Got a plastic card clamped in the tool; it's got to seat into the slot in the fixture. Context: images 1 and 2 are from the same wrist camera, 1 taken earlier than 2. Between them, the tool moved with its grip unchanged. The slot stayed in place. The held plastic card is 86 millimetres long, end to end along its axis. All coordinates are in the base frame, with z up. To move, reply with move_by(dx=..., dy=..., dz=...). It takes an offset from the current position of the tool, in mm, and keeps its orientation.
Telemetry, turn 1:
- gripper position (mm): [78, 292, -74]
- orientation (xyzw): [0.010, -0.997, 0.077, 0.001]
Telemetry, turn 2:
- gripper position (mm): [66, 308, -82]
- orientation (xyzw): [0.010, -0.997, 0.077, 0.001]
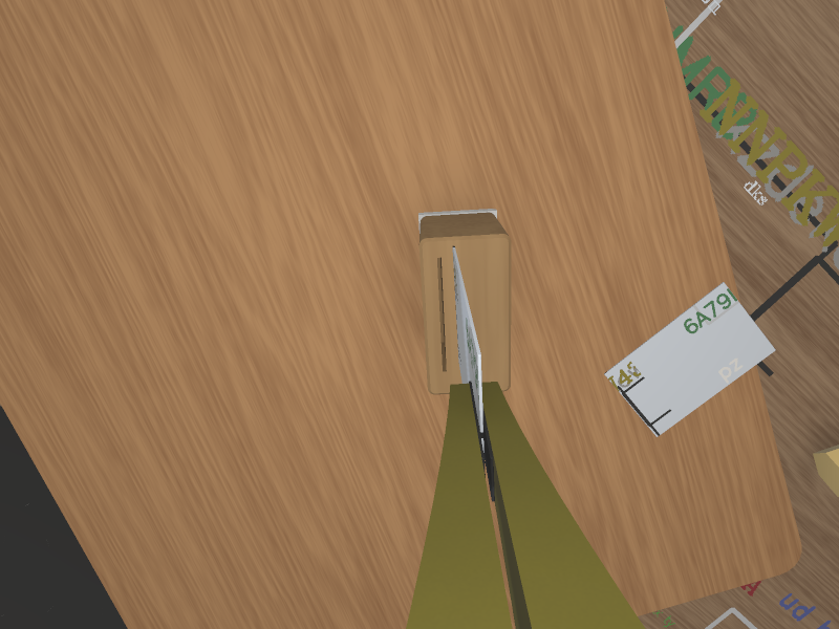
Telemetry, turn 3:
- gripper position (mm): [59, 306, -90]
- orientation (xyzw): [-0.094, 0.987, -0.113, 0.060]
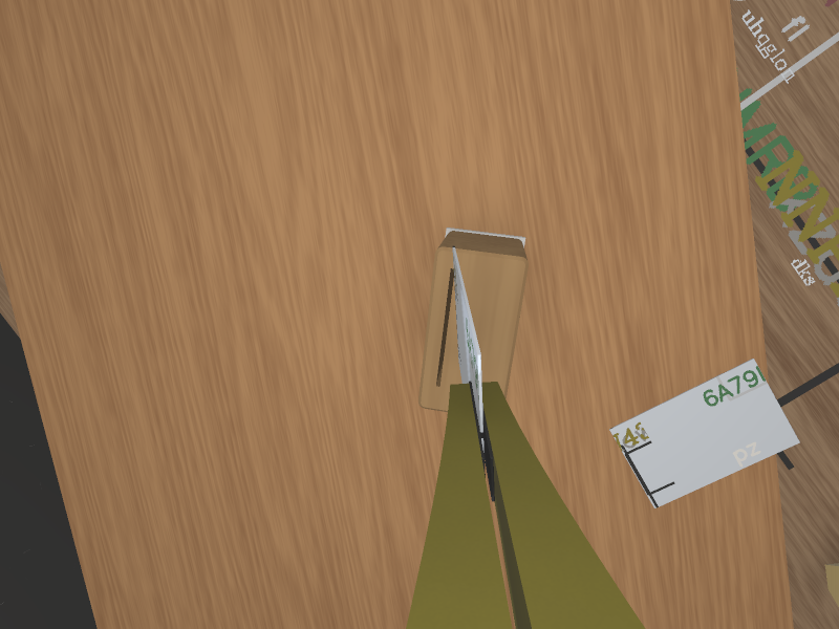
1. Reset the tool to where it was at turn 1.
move_by(dx=19, dy=-14, dz=16)

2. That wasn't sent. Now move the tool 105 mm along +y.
move_by(dx=0, dy=105, dz=0)
